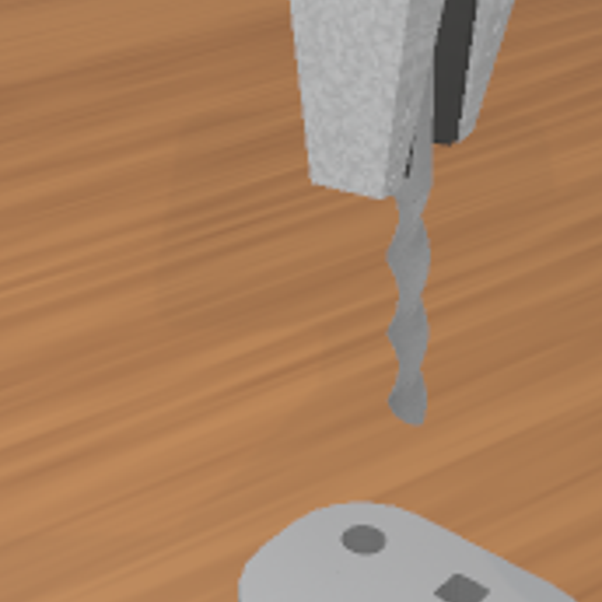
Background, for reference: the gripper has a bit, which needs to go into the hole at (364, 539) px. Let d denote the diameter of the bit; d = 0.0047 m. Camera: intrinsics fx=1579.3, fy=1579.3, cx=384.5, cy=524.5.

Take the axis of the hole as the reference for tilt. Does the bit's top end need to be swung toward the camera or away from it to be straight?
The top end needs to be swung away from the camera.
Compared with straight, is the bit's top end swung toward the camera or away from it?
The top end is swung toward the camera.
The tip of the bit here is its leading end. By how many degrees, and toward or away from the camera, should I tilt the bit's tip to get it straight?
14 degrees, toward the camera.
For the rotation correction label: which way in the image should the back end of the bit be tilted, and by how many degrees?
Right, 3°
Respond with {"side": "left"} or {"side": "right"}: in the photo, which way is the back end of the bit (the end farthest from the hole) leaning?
{"side": "left"}
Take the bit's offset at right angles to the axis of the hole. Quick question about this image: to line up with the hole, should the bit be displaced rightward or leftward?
It should be displaced leftward.
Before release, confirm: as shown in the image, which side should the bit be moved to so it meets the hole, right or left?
Left
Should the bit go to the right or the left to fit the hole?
It should go to the left.
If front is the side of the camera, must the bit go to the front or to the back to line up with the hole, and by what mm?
To the front, 10.3 mm.
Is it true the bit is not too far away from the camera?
No
